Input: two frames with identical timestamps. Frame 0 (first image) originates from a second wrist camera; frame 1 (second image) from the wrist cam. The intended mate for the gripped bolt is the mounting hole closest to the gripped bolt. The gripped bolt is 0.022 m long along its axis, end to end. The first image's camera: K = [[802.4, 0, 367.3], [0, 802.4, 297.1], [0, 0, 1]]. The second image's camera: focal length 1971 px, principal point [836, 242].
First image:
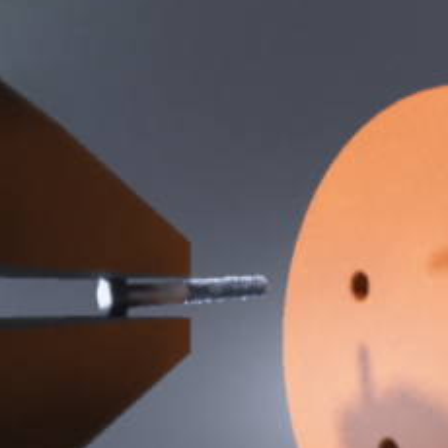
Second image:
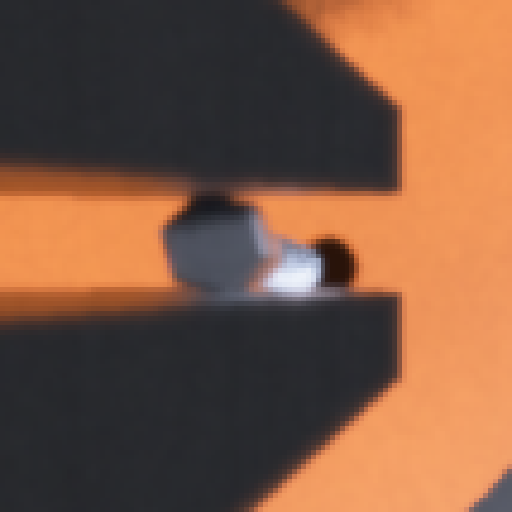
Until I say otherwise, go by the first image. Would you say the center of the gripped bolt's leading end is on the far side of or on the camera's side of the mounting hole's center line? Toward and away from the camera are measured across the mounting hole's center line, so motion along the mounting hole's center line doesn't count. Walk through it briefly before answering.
Tip at [262, 286], mounting hole at [359, 286]
Gap along the axis ≈ 15.5 mm
Pushed straight in, it lands at [353, 287]
Its miss has a component of 5.9 px away from the camera
Scale that way ≈ 4.18 px/mm
Offset = 5.9 / 4.18 = 1.4 mm
Answer: Far side
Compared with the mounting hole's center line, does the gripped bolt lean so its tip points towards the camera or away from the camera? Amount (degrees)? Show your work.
Tip at [262, 286]
20 mm back along its center line: [116, 296]
If it were straight, that would be at [117, 284]
The difference has a component of 1.7 px away from the camera
At about 3.17 px/mm, that's 1.7 / 3.17 = 0.5 mm
Its rear end leans asin(0.5 / 20) = 1° that way, so its tip points towards the camera
Answer: 1° towards
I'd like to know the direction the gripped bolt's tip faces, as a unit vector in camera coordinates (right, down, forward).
[0.80, -0.07, 0.60]
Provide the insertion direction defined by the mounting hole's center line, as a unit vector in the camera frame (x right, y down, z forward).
[0.78, 0.00, 0.62]
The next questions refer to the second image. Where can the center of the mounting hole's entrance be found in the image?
[323, 267]
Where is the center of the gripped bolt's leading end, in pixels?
[295, 268]
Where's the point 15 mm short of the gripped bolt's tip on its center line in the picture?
[241, 251]
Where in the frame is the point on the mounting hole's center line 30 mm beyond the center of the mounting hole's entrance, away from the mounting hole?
[207, 274]
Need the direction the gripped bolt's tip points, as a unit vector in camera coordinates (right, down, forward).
[-0.09, 0.07, 0.99]
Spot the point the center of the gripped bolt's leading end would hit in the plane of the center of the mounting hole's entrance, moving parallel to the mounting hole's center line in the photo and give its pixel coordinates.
[344, 265]
